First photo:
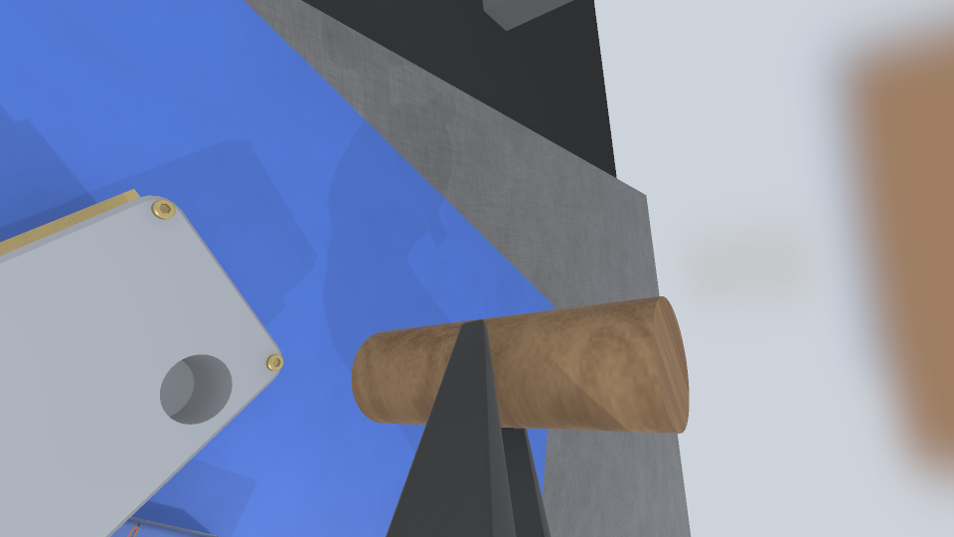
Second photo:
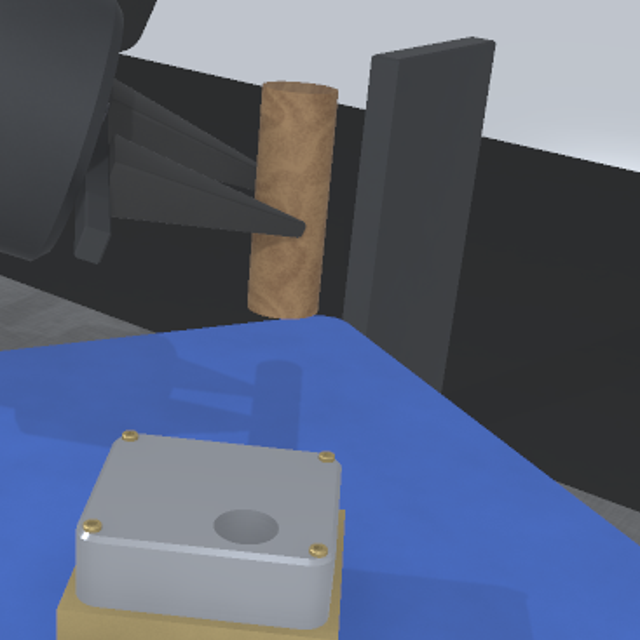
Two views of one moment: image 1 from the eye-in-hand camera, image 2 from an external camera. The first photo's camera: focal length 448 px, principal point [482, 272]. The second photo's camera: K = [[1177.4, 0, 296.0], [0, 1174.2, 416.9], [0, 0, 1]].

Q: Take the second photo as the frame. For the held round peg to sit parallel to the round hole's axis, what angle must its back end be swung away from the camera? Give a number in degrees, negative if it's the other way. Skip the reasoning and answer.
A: -3
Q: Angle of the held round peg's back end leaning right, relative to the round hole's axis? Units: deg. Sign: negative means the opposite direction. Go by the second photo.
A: 0
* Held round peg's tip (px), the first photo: [387, 376]
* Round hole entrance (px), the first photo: [198, 388]
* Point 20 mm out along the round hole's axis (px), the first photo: [235, 390]
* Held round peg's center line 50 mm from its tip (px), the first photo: [601, 365]
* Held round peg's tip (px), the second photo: [282, 307]
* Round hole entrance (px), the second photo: [246, 526]
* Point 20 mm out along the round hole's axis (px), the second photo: [250, 471]
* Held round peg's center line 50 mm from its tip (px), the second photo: [297, 130]
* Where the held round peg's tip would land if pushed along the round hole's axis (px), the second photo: [263, 527]
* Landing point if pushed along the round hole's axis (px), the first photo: [212, 375]
